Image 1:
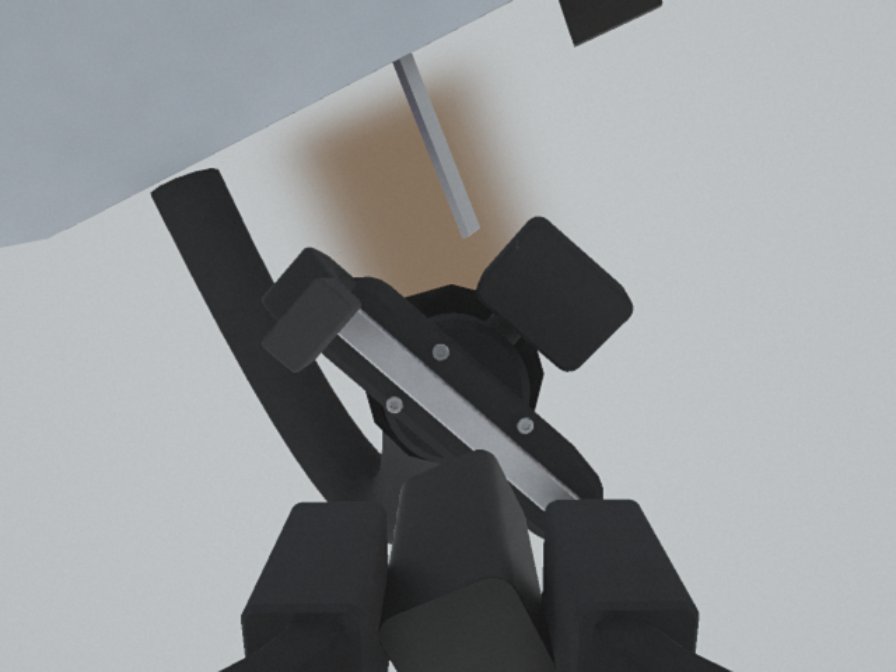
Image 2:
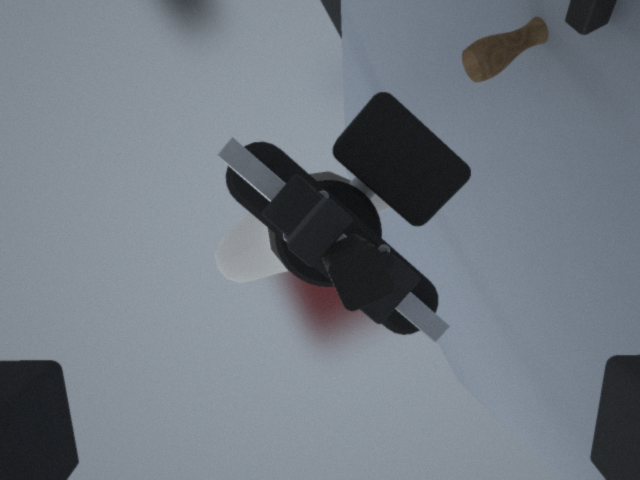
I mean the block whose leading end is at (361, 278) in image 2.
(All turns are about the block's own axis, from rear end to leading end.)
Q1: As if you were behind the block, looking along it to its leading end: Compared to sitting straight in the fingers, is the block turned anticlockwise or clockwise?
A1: anticlockwise
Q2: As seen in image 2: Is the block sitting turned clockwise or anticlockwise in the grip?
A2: clockwise
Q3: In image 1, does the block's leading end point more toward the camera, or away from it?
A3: away
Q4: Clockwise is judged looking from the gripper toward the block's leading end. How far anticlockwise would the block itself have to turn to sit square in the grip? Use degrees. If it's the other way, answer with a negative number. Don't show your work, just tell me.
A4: -25
